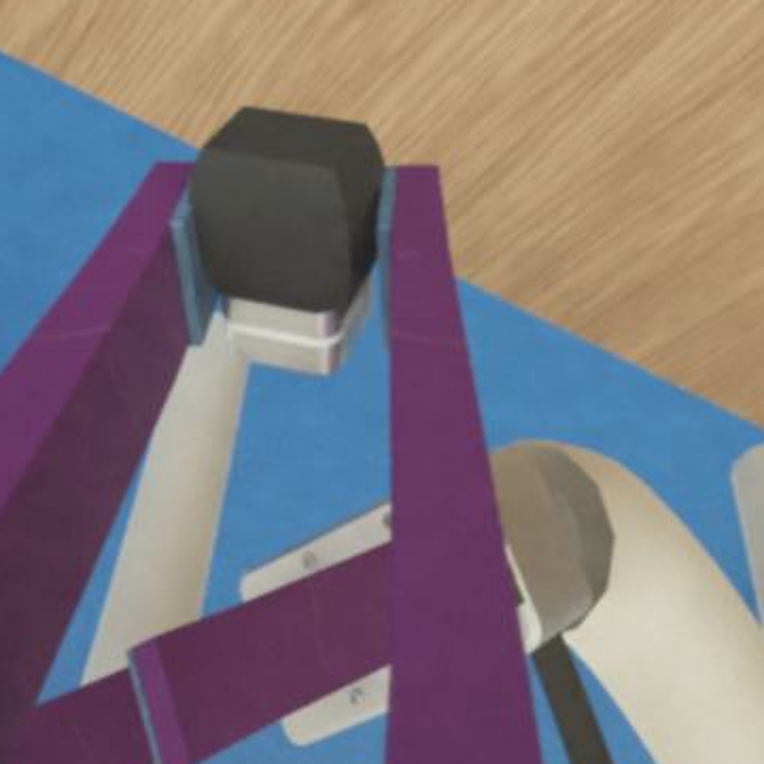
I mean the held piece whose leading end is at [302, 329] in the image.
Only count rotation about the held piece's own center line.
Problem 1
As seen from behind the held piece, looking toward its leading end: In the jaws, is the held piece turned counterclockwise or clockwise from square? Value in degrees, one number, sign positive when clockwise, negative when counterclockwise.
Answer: 15
